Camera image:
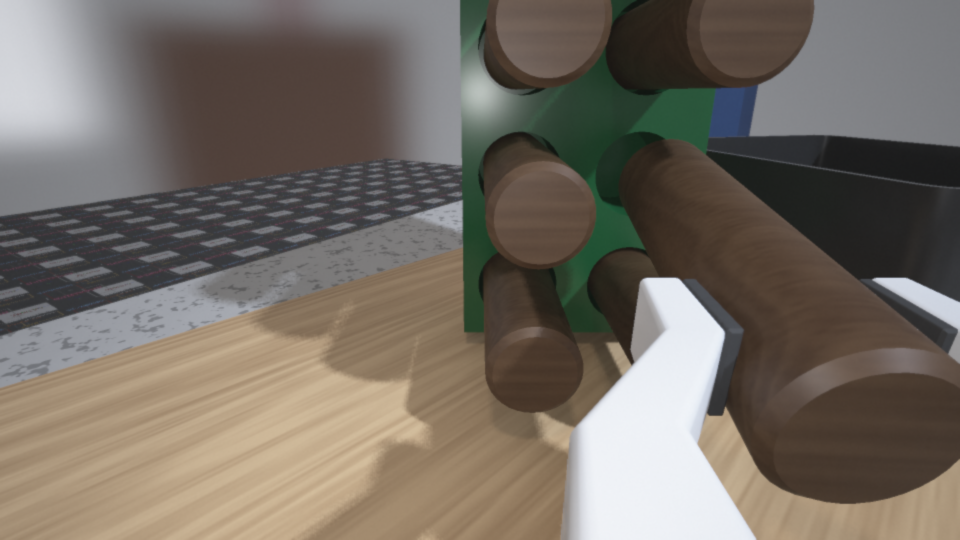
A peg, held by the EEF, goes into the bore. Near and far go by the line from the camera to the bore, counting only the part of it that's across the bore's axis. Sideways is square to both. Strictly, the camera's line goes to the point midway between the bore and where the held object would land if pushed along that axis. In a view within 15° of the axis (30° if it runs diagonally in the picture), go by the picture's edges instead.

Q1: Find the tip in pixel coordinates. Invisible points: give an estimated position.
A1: (662, 181)

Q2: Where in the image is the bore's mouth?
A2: (637, 175)

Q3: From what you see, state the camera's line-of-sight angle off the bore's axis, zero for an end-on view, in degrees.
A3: 19.4

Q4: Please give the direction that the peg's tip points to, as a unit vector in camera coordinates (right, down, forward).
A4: [0.07, -0.48, 0.88]

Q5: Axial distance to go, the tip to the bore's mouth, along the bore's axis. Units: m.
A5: 0.0309 m

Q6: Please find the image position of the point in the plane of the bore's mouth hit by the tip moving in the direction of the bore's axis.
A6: (633, 167)

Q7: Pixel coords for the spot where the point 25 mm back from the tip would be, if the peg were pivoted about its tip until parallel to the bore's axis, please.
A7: (694, 197)

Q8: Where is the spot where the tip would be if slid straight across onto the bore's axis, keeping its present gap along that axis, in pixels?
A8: (667, 190)

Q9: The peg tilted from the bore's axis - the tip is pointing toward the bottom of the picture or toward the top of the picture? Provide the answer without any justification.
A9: Up

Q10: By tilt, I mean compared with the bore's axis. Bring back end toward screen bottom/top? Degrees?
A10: Toward screen top, 9.6°

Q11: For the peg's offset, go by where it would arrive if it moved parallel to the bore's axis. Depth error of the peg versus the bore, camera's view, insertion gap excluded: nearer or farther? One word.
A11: nearer

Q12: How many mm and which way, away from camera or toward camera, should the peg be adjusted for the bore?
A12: 3.0 mm away from the camera.
